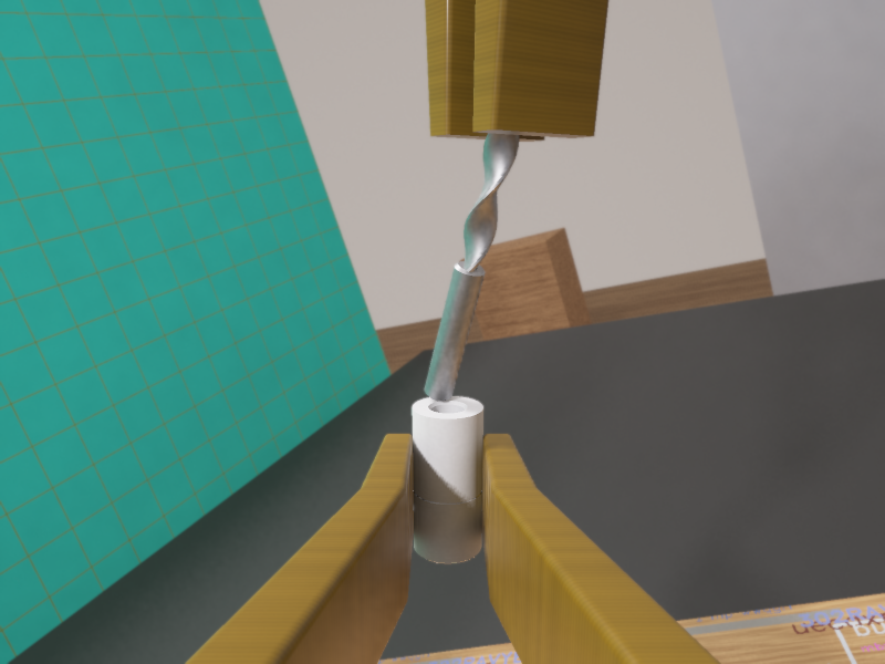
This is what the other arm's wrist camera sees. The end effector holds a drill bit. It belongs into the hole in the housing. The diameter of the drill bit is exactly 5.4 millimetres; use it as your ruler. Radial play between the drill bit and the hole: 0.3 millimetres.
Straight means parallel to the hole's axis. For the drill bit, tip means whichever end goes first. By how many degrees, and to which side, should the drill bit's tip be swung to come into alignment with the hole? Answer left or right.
12 degrees, right
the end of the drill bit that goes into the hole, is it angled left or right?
left
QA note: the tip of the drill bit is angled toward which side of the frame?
Left
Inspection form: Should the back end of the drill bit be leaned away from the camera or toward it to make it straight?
The back end should be leaned 15° away from the camera.
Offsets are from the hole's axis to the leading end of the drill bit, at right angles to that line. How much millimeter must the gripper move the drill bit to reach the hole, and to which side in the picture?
1.9 mm to the right
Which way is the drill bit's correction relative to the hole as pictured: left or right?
Right
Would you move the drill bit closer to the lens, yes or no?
Yes
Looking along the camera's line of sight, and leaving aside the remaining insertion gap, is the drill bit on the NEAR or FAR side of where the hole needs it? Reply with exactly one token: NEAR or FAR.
FAR
